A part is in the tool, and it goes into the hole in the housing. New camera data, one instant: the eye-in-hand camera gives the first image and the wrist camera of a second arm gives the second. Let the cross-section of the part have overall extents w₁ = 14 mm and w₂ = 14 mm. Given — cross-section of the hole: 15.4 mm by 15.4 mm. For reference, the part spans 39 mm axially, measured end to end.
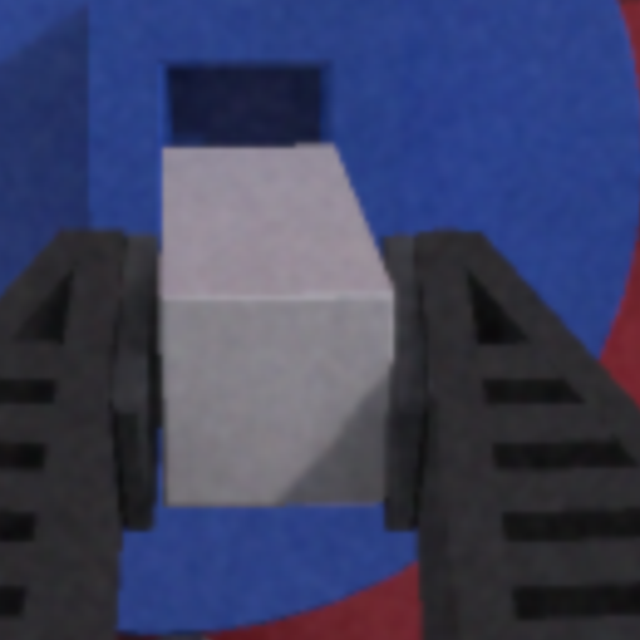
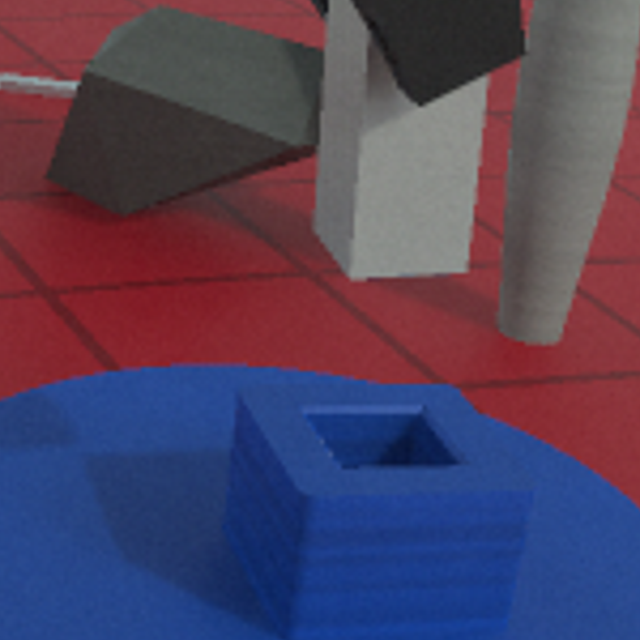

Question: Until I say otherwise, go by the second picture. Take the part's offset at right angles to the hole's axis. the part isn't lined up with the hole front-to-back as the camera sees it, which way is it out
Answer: forward, toward the camera

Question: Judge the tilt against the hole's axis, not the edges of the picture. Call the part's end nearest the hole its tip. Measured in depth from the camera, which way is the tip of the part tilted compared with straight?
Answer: Away from the camera

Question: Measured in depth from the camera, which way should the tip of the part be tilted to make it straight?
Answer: Toward the camera
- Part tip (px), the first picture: (248,228)
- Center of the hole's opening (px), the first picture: (244,146)
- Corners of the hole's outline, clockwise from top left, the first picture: (164,66), (324,67), (323,224), (165,223)
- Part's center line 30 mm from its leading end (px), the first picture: (268,352)
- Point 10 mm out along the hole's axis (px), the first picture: (242,162)
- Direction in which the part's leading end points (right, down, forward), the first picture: [-0.04, -0.12, 0.99]
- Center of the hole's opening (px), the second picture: (383,435)
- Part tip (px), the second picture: (388,252)
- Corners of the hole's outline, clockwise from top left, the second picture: (306,409), (420,407), (463,462), (344,465)
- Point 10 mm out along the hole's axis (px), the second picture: (395,361)
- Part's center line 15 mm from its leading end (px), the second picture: (399,132)
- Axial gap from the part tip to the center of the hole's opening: 24.4 mm
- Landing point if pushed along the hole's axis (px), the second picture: (360,438)
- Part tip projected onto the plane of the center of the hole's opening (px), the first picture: (251,179)

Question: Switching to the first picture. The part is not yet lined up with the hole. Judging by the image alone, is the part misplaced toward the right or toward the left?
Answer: Toward the right

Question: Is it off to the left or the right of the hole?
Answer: right
